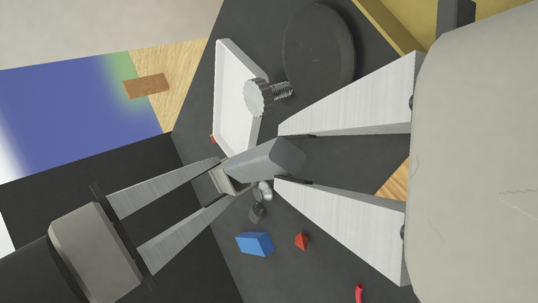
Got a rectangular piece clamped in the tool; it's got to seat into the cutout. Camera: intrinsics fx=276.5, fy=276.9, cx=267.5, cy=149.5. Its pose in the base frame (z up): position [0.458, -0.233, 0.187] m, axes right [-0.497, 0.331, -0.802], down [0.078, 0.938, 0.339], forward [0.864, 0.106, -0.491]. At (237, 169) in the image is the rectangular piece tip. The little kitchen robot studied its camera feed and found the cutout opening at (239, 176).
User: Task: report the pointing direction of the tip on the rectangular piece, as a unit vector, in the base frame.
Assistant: [0.99, 0.10, -0.04]
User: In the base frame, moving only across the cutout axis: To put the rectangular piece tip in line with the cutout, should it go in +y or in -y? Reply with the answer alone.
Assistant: +y
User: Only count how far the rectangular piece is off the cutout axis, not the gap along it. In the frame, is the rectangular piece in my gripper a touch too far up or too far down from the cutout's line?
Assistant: up
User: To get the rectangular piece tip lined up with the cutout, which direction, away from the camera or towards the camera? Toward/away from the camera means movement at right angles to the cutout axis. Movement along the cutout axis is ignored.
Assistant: Away
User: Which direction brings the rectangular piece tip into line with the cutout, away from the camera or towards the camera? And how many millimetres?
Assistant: 3.8 mm away
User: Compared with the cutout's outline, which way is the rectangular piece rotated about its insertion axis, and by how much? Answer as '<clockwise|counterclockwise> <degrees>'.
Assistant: counterclockwise 29
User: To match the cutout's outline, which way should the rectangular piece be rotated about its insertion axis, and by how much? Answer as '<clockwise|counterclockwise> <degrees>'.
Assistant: clockwise 29
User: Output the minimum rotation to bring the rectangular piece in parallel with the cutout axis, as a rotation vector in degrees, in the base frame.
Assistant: [0, 2, -6]
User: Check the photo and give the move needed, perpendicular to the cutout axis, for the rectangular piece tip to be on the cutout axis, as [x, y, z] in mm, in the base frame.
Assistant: [0.0, 7.3, -0.7]
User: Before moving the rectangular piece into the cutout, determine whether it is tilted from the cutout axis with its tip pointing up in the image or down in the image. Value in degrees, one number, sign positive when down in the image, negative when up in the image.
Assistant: 6
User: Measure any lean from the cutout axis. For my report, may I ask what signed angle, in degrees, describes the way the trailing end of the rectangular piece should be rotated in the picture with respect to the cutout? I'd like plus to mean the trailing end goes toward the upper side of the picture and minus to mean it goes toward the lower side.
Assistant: -6°
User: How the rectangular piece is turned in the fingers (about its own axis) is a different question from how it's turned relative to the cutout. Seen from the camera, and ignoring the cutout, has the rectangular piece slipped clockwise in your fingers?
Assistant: Yes
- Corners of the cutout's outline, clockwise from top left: (225, 169), (242, 160), (253, 183), (237, 193)
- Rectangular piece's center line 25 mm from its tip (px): (248, 167)
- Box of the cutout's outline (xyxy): [225, 160, 253, 193]
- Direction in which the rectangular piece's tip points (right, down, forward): [-0.43, 0.16, 0.89]
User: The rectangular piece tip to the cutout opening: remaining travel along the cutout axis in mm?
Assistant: Hard to tell at this size: about 0 to 13 mm. A closer look would help.
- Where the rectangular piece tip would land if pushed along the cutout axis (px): (236, 169)
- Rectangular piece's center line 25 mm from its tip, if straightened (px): (248, 170)
